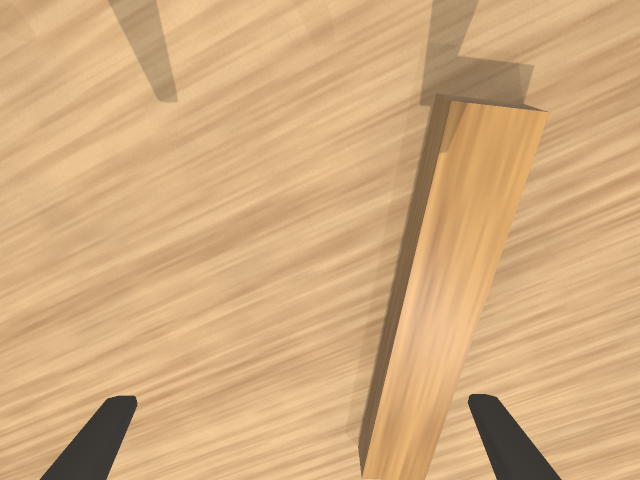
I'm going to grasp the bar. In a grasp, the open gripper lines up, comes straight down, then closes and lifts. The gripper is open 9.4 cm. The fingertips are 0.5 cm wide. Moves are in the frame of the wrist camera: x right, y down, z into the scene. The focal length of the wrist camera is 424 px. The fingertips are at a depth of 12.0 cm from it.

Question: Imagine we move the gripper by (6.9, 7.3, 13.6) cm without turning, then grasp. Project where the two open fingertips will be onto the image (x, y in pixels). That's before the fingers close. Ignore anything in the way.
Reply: (349, 437) and (504, 436)

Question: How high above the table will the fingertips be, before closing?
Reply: 1.1 cm

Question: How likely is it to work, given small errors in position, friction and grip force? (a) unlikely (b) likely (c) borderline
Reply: b

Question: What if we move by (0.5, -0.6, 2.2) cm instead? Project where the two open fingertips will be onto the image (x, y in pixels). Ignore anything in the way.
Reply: (181, 358) and (461, 357)

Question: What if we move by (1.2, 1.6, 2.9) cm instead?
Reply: (208, 415) and (474, 413)

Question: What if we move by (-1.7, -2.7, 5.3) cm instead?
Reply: (151, 285) and (381, 286)
